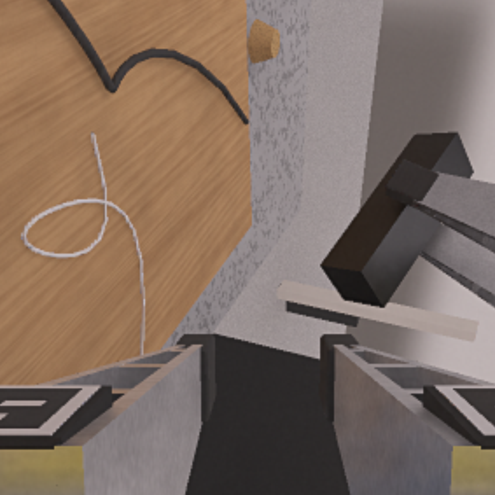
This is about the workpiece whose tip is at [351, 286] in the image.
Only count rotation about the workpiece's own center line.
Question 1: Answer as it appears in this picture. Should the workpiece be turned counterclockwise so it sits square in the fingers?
No

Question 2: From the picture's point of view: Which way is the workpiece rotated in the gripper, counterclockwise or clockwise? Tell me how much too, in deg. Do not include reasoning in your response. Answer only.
28 degrees counterclockwise

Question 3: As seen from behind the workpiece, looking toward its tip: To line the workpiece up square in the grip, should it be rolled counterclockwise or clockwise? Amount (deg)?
28 degrees counterclockwise

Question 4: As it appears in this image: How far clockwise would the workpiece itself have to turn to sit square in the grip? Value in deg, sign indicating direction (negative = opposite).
28
